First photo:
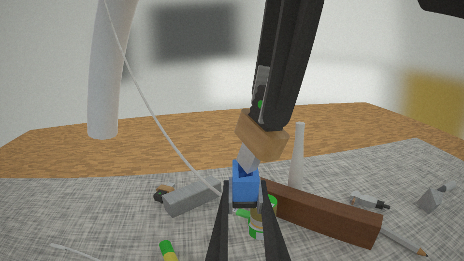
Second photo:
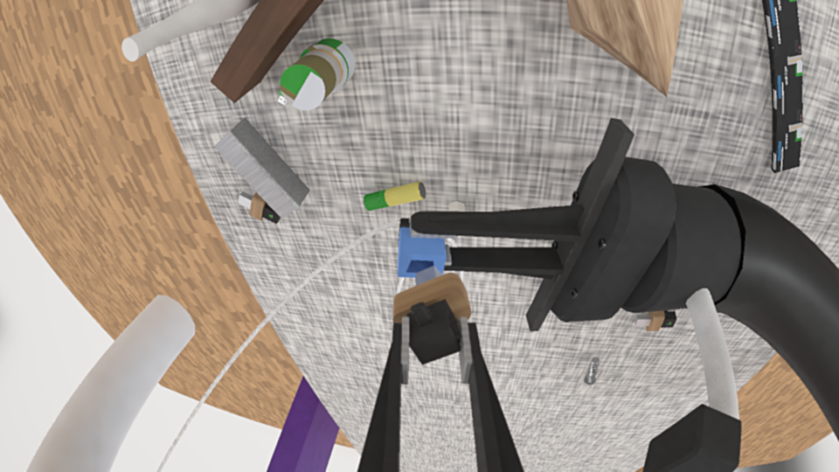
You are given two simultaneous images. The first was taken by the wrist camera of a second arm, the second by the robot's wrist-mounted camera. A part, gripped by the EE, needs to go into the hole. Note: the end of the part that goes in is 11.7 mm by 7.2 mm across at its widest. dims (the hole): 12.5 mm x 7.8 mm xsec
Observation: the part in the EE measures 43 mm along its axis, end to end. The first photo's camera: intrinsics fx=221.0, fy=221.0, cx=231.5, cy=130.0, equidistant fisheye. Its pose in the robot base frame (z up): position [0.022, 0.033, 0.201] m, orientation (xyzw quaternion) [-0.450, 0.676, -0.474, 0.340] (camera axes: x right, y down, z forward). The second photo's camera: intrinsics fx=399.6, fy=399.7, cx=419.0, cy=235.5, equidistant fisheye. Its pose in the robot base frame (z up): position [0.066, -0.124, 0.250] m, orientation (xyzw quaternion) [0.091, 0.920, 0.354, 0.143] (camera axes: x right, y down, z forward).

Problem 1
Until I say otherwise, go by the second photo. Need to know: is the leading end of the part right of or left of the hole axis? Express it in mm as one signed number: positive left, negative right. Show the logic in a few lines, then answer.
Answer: Tip at x=428, y=275, hole at x=421, y=266
Gap along the axis ≈ 5.2 mm
Pushed straight in, it lands at x=427, y=266
Its miss has a component of 6.4 px right
Scale that way ≈ 2.42 px/mm
Offset = 6.4 / 2.42 = 2.6 mm
So: -2.6
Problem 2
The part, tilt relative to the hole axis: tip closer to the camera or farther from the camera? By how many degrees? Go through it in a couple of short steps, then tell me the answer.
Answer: If it were straight, the part would be seen about 49° from end-on
It's seen about 33° from end-on
Its rear end leans 49 - 33 = 16° closer to the camera, so its tip points farther from the camera
So: 16° farther
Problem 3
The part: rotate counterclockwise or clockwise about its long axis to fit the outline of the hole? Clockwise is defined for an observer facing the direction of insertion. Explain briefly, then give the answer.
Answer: Across its tip, its midline runs from x=416, y=280 to x=440, y=270
Matched to the hole, that would run from x=414, y=275 to x=441, y=276
So it's rolled about 30° counterclockwise
So: clockwise
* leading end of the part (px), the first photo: x=246, y=166
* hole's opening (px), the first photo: x=245, y=170
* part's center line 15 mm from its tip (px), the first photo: x=256, y=143
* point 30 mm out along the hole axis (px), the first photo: x=247, y=122
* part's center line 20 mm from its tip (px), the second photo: x=430, y=305
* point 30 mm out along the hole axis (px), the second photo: x=423, y=327
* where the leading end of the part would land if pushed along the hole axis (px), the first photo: x=246, y=173
